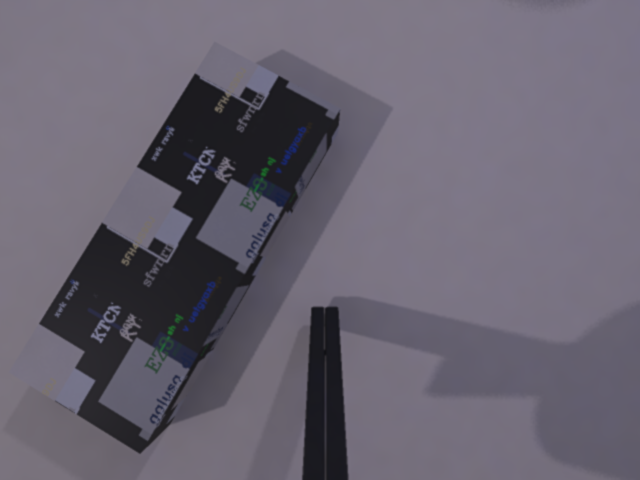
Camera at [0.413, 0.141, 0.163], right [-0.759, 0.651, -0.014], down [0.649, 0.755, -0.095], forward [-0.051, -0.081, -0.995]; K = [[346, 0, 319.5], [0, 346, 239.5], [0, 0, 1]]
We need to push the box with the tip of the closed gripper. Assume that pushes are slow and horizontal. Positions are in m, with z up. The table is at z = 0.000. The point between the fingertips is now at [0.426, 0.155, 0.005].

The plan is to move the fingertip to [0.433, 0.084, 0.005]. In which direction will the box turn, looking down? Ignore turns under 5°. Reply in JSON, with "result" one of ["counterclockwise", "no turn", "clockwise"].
{"result": "counterclockwise"}

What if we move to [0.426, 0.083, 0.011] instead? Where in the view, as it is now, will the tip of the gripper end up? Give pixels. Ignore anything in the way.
[220, 193]

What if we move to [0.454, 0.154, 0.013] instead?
[272, 361]
